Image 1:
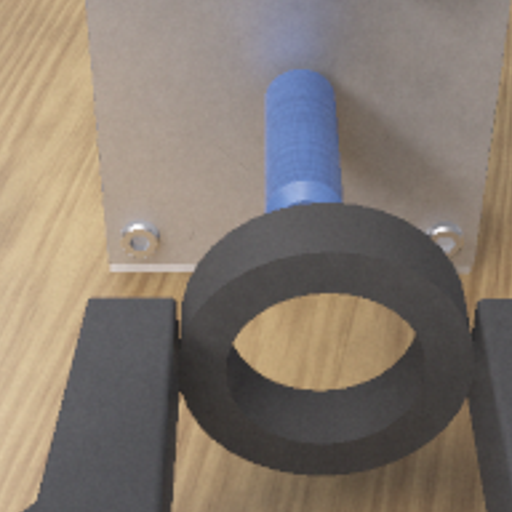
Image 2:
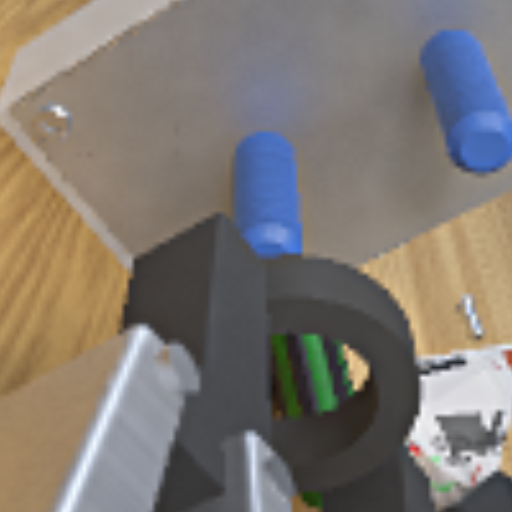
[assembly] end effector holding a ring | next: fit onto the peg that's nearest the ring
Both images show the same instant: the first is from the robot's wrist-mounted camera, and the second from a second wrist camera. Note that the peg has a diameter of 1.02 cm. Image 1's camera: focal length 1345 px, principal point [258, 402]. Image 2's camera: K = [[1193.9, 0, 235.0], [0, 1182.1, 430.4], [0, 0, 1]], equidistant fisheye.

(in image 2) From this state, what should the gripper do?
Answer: It's lined up and straight, so guide it straight on.
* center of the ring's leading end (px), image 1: [322, 319]
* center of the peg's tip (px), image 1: [305, 222]
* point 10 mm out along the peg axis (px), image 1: [307, 269]
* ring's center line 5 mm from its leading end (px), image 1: [324, 347]
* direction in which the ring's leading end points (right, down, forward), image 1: [0.00, -0.68, 0.73]
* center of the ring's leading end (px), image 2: [288, 356]
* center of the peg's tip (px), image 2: [268, 260]
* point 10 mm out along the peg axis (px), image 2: [269, 300]
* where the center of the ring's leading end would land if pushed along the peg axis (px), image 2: [283, 262]
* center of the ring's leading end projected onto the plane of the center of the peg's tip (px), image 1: [317, 211]
